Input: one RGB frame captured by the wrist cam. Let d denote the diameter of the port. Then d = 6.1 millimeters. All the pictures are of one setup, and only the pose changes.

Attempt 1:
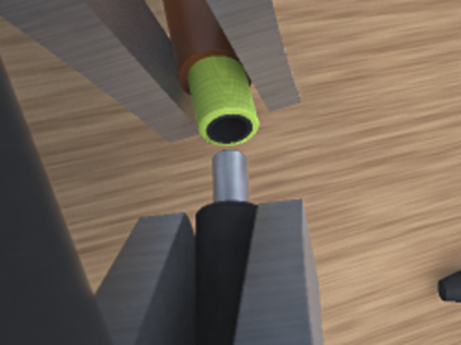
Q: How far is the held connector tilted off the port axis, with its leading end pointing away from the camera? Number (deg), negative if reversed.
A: -3.1
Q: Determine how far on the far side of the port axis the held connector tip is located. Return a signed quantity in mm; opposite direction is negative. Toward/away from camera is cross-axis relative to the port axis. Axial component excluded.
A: -3.9
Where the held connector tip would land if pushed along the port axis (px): (220, 115)
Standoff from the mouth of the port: 8.3 mm

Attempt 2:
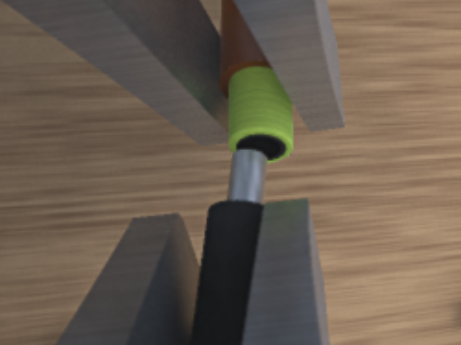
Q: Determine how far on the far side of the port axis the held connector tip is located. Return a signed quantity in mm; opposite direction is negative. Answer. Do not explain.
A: +1.4
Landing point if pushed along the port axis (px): (250, 152)
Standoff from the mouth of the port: 0.3 mm

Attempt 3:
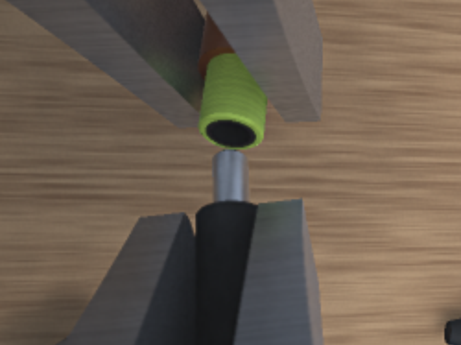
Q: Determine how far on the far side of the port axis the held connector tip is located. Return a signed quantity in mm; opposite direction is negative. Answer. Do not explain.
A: +1.3
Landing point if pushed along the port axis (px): (232, 138)
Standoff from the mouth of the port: 3.2 mm

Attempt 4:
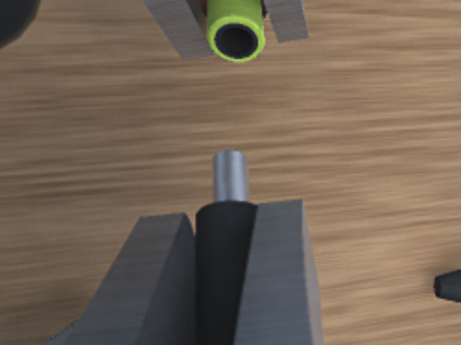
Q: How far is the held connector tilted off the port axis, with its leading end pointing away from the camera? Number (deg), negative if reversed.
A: -10.6
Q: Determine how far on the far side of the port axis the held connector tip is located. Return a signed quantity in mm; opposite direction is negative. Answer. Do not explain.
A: +1.0
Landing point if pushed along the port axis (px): (225, 45)
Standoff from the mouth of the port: 27.7 mm

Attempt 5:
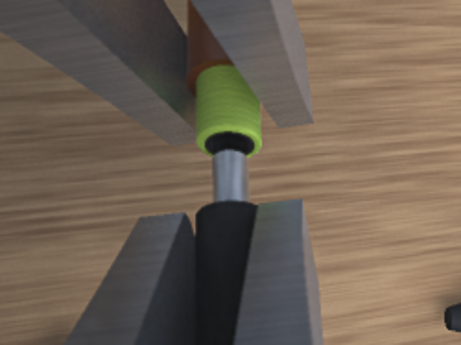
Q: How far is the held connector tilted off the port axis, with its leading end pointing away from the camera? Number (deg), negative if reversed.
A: 0.0
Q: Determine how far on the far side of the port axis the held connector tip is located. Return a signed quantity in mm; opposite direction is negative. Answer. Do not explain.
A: 0.0
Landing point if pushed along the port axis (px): (229, 145)
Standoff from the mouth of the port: 2.0 mm

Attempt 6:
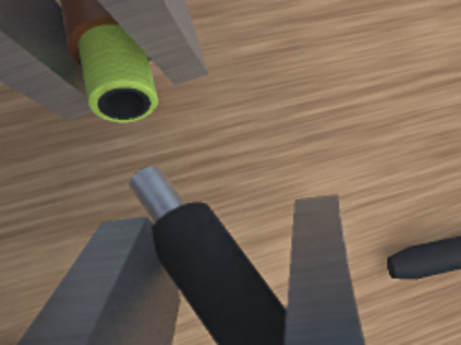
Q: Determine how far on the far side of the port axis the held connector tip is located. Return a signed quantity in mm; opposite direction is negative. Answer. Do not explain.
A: +2.1
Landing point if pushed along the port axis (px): (130, 112)
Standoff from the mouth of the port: 12.5 mm

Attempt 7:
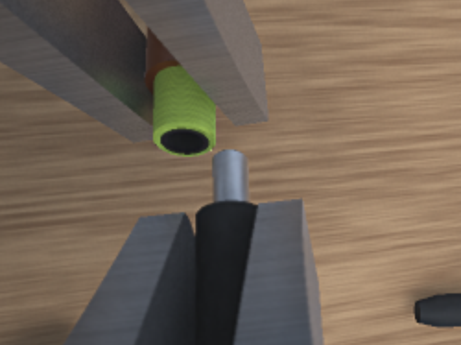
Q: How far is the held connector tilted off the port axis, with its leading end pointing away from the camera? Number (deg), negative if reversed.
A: 0.0
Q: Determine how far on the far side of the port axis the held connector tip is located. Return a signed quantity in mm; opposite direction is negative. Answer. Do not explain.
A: -6.6
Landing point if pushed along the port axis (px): (229, 121)
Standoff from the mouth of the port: 6.6 mm

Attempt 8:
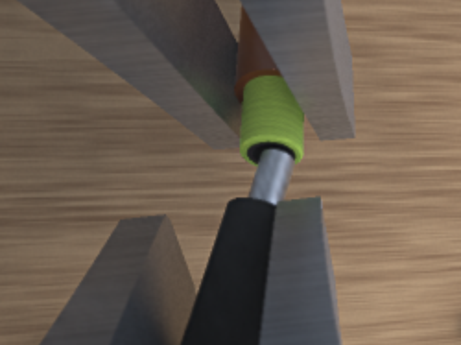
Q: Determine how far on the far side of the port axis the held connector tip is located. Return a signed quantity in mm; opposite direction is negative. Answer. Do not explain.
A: -1.1
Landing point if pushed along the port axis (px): (279, 152)
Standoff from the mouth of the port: 0.6 mm
